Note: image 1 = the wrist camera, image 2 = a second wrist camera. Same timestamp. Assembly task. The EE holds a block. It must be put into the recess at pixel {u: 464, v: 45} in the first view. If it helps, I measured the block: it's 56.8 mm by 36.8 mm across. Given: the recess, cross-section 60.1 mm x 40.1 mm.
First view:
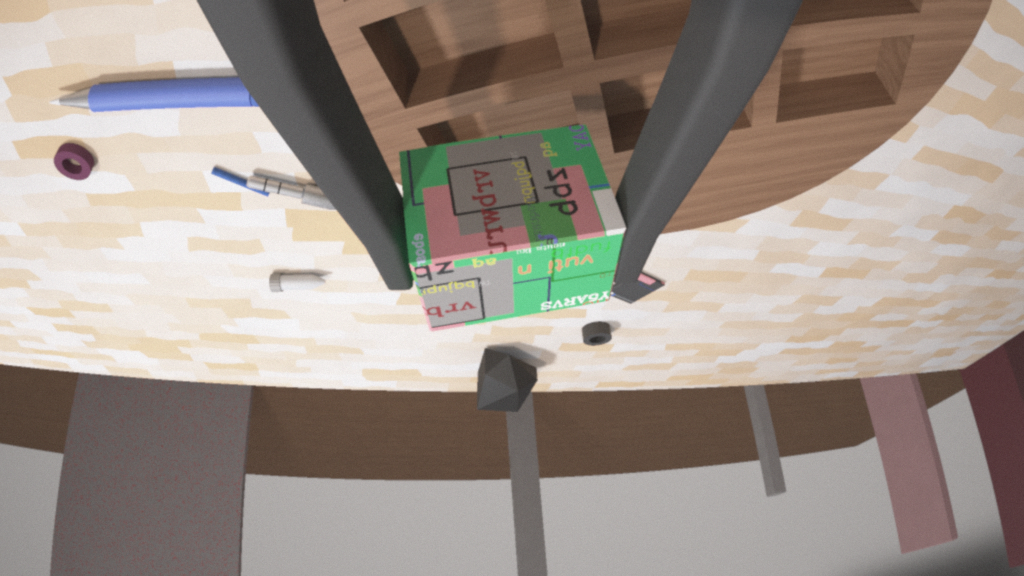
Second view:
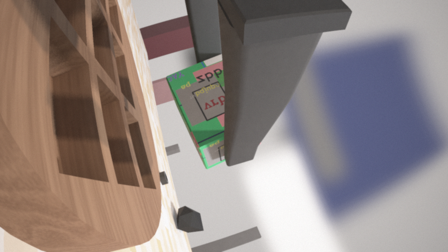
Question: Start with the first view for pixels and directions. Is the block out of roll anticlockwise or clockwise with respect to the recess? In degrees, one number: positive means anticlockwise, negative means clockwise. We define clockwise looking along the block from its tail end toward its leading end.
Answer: -15

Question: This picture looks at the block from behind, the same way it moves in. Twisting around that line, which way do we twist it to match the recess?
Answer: Counterclockwise.

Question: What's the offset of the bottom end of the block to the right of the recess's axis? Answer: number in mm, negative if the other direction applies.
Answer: 8.3

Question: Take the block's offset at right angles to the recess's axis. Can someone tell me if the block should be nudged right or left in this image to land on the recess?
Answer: It should be nudged left.

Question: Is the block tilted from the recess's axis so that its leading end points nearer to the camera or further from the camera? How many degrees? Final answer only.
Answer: Further, 2°

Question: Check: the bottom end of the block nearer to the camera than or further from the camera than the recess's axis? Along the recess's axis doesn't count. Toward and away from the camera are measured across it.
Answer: Further

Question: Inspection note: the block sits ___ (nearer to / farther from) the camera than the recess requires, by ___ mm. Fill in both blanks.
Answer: Farther from, 23.8 mm

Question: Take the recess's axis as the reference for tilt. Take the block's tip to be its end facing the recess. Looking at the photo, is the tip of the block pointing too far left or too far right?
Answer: It's pointing too far left.

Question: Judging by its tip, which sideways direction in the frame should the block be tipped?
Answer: Right

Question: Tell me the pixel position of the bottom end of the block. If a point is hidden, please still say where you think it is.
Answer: (495, 175)

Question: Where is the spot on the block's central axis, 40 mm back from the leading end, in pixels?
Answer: (519, 278)

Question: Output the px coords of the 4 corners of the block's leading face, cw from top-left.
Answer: (402, 151), (582, 124), (575, 198), (418, 223)

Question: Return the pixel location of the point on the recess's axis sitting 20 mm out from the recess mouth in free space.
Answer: (465, 82)

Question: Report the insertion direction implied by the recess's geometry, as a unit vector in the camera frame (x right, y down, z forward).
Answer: [-0.07, -0.86, 0.51]

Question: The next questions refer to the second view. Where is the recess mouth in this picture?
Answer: (117, 134)

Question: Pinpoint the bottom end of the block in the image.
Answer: (185, 123)

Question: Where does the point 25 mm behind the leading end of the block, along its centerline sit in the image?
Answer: (219, 108)

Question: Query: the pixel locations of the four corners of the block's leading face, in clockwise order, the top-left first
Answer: (166, 78), (197, 147), (205, 168), (176, 107)

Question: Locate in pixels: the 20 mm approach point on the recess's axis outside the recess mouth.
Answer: (150, 123)

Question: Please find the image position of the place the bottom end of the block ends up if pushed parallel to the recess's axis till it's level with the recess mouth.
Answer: (129, 141)

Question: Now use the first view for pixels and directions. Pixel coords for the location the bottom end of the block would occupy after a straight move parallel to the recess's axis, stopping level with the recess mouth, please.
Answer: (490, 96)

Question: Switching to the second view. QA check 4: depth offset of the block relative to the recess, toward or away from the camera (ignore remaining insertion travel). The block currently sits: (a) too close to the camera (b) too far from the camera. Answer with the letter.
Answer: b

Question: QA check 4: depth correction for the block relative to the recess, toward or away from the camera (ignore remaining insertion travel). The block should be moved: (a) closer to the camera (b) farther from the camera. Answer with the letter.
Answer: a
